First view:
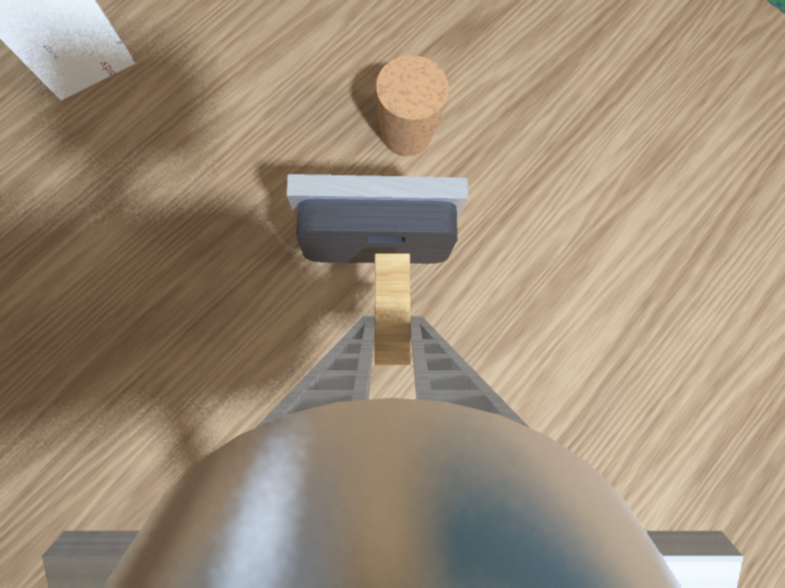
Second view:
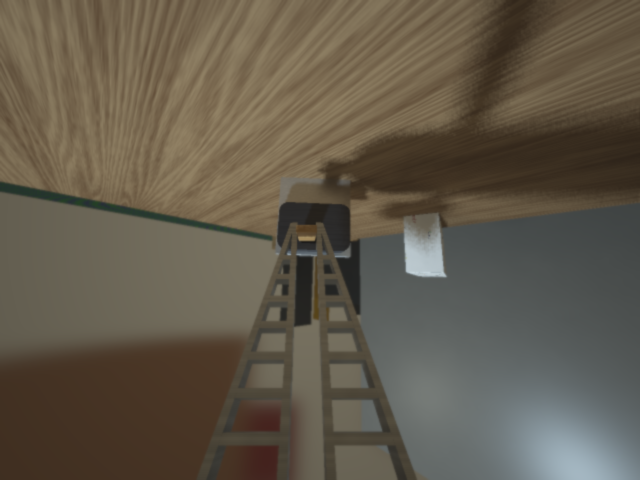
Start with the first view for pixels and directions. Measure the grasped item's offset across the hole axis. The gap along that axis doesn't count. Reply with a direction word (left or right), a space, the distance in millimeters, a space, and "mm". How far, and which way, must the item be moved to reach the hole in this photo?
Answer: left 2.4 mm
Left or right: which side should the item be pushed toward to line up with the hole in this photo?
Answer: left
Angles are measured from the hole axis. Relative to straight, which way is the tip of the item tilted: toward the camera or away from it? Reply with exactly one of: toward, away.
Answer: away
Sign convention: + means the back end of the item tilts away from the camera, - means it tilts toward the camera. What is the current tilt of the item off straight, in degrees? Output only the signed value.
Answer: -4
